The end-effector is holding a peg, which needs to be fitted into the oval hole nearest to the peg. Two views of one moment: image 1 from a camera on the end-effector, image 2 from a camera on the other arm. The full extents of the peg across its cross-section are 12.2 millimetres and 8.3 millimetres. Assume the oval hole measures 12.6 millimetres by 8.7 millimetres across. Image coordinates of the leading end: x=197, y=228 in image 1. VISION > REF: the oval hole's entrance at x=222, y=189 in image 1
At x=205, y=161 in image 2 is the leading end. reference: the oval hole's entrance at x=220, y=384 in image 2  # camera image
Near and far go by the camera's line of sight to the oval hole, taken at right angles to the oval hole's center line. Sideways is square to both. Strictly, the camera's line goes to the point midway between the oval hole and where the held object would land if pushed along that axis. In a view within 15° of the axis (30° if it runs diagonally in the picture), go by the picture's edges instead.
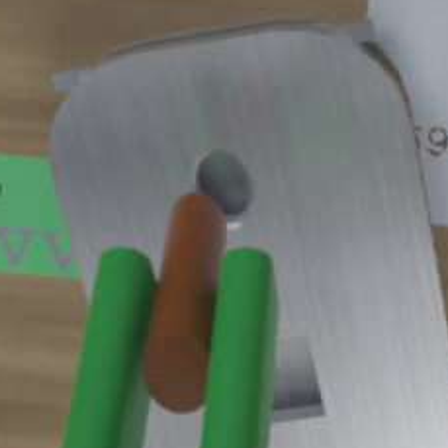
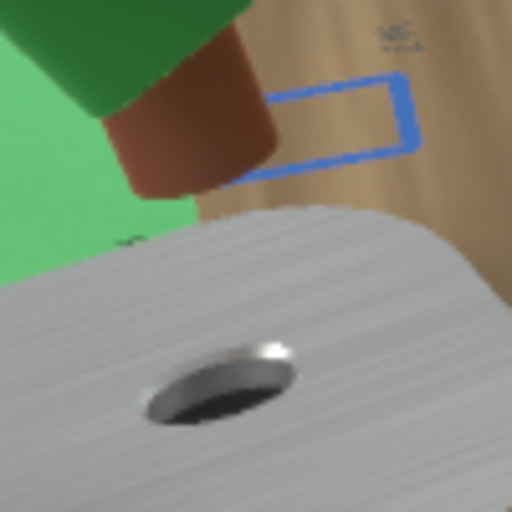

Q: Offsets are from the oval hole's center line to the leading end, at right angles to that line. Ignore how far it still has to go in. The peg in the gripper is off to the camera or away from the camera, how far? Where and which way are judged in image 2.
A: Away from the camera, 0.7 mm.
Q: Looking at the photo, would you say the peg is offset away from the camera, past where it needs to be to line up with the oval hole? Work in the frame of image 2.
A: Yes
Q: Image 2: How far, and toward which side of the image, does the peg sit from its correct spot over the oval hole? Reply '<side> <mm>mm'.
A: right 2.7mm
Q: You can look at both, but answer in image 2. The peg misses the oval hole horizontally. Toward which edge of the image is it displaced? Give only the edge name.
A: right
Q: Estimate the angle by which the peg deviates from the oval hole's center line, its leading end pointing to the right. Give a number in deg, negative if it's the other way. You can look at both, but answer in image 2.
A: 9
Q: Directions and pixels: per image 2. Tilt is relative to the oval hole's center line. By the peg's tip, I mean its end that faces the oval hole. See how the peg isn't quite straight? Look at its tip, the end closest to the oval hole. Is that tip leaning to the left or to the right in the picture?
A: Right
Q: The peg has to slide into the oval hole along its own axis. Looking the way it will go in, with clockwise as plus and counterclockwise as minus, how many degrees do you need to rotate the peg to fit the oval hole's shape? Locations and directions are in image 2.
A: -10°
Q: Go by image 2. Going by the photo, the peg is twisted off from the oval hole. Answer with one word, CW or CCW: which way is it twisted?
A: CW
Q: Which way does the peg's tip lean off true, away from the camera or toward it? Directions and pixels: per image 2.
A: Away
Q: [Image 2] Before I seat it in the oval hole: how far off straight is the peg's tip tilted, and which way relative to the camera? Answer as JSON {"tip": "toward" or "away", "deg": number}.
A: {"tip": "away", "deg": 5}
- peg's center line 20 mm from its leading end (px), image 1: x=186, y=317
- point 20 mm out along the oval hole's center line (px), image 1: x=202, y=245
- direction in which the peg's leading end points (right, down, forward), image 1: [-0.08, -0.49, 0.87]
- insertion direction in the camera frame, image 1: [0.00, -0.36, 0.93]
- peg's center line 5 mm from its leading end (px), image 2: x=184, y=111
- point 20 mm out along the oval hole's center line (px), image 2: x=172, y=174
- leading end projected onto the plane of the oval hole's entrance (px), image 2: x=252, y=373
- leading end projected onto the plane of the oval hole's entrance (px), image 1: x=218, y=174
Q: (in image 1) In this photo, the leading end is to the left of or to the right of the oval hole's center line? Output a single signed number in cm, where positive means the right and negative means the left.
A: -0.15
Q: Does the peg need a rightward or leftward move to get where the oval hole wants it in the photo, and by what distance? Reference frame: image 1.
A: Rightward, 1.5 mm
